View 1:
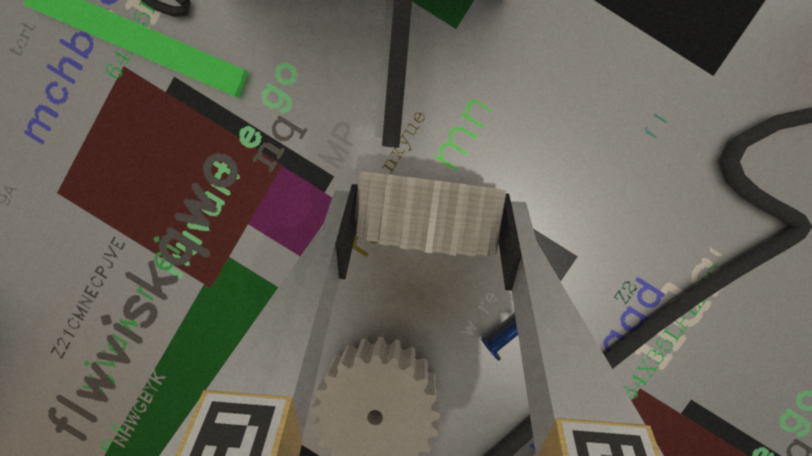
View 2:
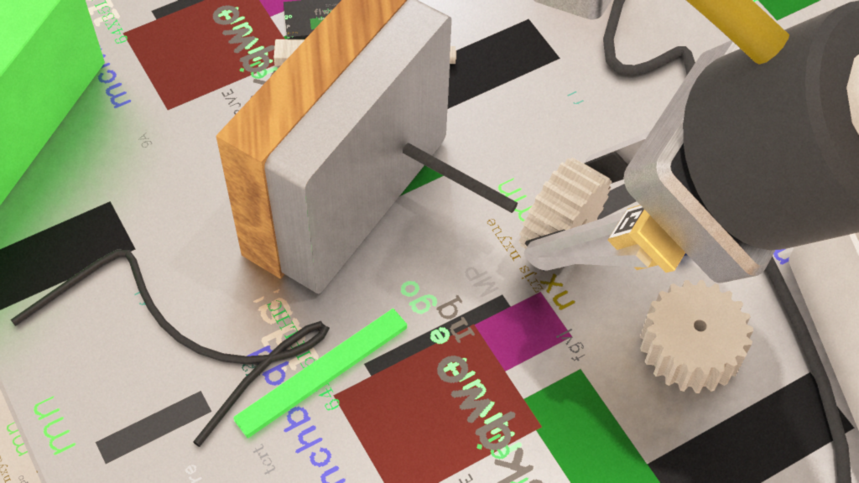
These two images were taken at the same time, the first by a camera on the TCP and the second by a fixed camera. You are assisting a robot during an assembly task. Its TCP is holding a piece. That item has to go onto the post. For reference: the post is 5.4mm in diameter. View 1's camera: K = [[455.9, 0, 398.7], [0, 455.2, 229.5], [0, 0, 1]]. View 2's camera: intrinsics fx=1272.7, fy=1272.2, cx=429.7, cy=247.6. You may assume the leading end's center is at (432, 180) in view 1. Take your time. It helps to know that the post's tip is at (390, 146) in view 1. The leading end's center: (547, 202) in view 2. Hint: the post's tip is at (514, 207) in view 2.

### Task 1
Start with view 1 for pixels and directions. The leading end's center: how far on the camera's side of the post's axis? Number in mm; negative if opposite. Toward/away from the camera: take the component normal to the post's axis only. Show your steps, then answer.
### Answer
View 1: leading end at (432, 180), post at (390, 146)
View 2: leading end at (547, 202), post at (514, 207)
Let g be the gap along the axis, d the offset away from view 1's camera, and s the offset to the right in view 1
s ≈ 13.8 mm
In view 1 it looks 9.4 mm out along the axis: 1.0 g + 0.08 d = 9.4
In view 2 it looks -9.2 mm across the axis (down is positive): 0.53 d - 0.85 s = -9.2
Solving: g = 9.0 mm, d = 4.8 mm
Answer: -4.8
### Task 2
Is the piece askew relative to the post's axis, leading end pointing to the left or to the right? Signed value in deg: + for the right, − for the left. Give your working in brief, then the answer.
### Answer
Leading end at (432, 180)
10 mm back along its center line: (428, 212)
If it were straight, that would be at (429, 212)
The difference has a component of 1.2 px to the left
At about 3.17 px/mm, that's 1.2 / 3.17 = 0.4 mm
Its tail end leans asin(0.4 / 10) = 2° that way, so its leading end points to the right
Answer: 2
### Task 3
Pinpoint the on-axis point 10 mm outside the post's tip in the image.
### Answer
(387, 179)
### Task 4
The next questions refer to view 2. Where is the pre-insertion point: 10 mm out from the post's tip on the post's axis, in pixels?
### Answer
(534, 218)
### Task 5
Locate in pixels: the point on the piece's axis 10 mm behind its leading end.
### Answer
(566, 213)
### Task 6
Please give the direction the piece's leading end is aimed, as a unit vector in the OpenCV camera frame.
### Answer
[-0.81, -0.50, 0.29]
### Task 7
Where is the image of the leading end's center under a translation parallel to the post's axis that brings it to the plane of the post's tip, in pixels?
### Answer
(529, 192)
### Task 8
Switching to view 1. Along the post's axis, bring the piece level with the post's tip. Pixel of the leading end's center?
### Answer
(435, 151)
